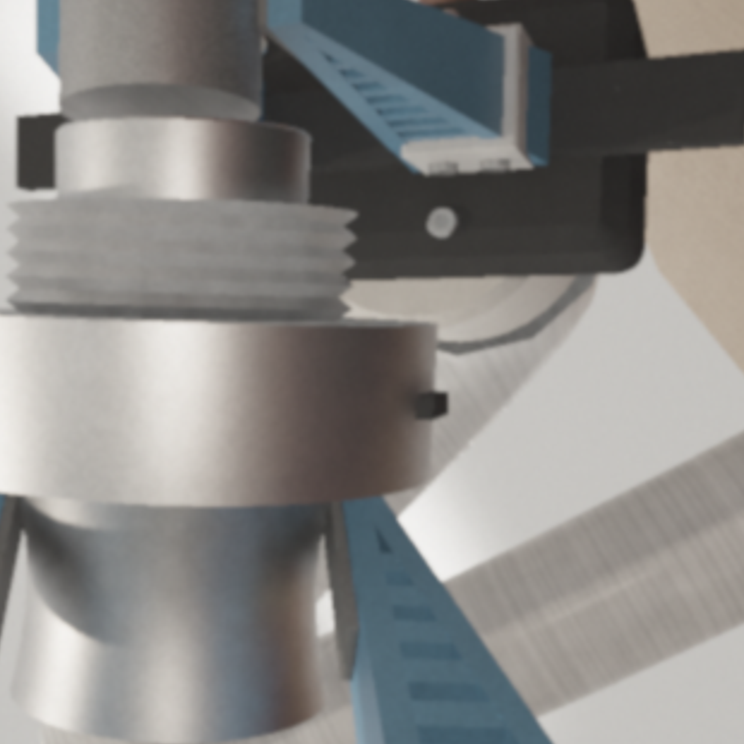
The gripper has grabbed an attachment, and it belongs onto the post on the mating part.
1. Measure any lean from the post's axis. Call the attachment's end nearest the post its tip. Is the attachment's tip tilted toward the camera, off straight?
Yes.
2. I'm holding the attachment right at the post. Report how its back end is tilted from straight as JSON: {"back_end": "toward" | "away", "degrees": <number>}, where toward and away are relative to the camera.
{"back_end": "away", "degrees": 7}
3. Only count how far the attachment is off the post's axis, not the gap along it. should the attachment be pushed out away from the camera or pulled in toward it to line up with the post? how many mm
pushed out away from the camera, 7.9 mm
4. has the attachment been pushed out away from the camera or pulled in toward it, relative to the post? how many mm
pulled in toward the camera, 7.9 mm
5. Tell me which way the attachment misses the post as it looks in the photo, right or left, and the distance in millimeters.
Right, 2.9 millimeters
